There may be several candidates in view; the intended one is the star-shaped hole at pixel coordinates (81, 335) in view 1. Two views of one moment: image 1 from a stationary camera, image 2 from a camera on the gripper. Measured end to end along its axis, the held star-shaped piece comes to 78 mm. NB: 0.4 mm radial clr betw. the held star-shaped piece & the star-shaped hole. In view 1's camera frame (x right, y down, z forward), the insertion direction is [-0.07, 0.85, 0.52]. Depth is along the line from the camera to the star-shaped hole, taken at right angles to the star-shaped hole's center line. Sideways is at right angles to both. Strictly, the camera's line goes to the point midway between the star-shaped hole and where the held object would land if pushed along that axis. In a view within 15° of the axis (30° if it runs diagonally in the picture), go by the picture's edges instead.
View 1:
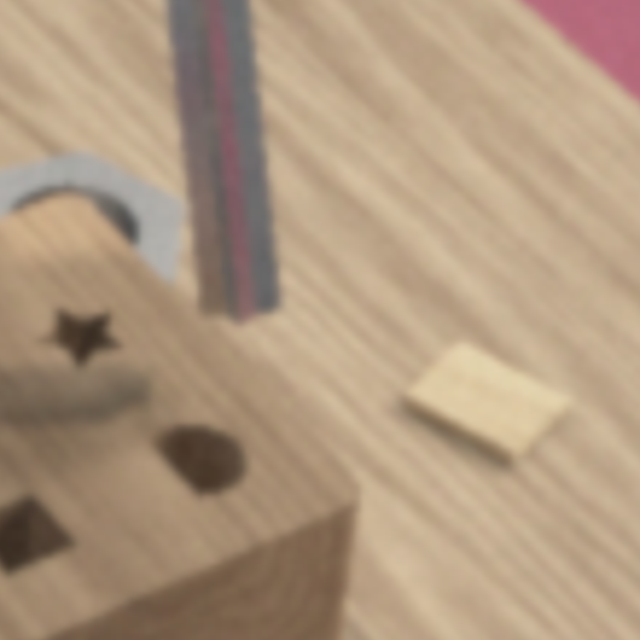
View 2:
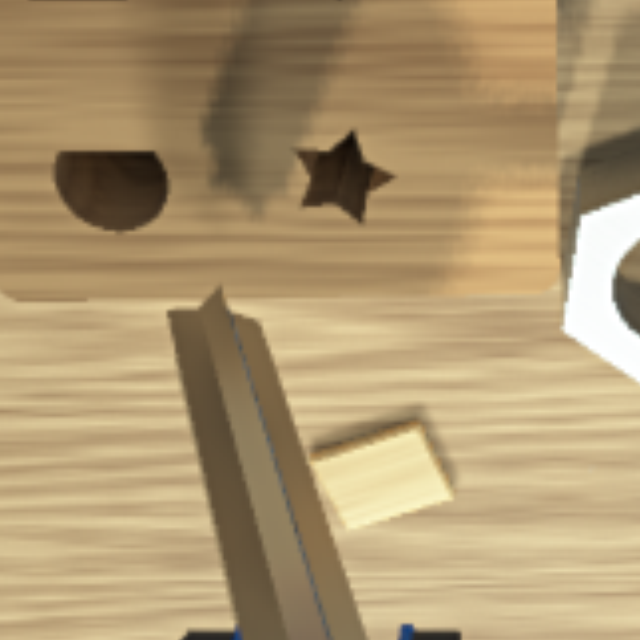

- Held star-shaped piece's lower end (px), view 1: [241, 307]
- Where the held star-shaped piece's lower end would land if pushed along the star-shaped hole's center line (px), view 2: [226, 286]
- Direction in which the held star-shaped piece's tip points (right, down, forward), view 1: [0.11, 0.95, 0.29]
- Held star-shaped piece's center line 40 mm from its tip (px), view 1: [211, 29]
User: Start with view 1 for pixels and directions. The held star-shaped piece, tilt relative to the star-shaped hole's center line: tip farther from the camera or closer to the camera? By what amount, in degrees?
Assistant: Closer, 14.0 degrees
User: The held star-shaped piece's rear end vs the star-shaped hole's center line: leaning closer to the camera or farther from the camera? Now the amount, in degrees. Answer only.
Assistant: Farther, 14.0 degrees
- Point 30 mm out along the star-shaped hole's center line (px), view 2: [308, 295]
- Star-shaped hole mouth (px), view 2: [341, 177]
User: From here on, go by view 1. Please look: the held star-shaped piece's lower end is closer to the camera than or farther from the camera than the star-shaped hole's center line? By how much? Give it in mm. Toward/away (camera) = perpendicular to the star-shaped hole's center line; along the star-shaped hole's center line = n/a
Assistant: Closer, 3 mm
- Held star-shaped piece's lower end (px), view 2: [210, 328]
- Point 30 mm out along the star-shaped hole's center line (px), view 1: [96, 161]
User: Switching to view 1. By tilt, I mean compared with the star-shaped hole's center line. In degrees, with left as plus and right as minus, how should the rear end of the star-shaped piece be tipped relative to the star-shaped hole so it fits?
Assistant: -11.0°
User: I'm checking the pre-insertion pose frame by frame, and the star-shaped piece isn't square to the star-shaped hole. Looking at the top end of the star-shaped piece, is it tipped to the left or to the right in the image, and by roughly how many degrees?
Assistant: To the left, about 11.0°
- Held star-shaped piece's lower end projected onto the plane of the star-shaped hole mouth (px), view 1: [234, 368]
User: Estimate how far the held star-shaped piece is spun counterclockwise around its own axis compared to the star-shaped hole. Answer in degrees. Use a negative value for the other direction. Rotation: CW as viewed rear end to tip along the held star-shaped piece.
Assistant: 0.0
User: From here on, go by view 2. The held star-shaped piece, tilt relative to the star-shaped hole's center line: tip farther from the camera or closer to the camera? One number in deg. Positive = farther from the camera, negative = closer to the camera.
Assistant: 7.2
